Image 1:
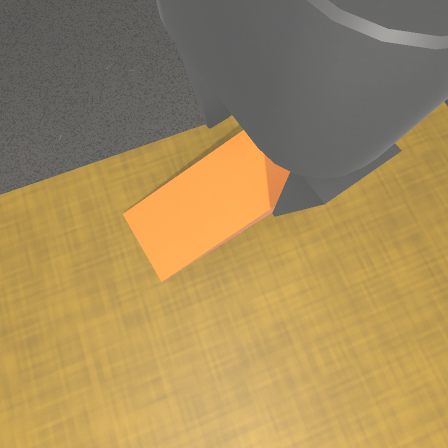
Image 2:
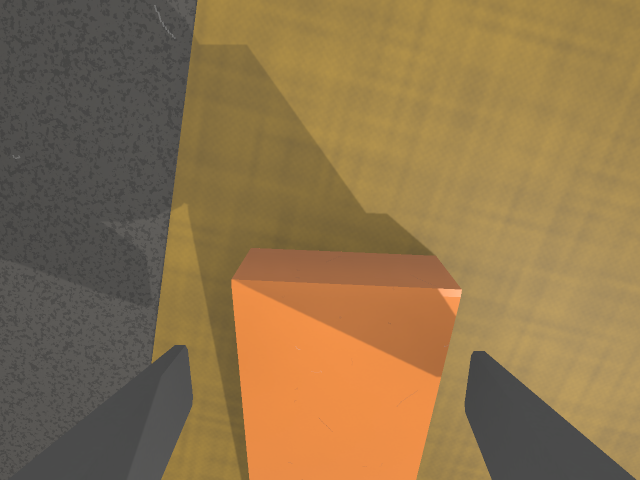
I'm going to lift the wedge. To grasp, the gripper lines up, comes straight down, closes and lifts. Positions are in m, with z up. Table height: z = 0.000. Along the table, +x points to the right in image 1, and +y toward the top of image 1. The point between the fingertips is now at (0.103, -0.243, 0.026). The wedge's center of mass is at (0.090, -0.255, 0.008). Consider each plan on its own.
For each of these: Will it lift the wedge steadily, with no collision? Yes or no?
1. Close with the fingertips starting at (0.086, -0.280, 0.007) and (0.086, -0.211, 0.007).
No
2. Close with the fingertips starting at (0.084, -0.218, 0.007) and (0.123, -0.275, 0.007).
Yes
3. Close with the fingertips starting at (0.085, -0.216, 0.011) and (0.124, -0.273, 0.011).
Yes
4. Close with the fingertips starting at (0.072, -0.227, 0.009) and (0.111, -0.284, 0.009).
Yes
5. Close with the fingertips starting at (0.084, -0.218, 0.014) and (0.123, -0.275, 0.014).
Yes
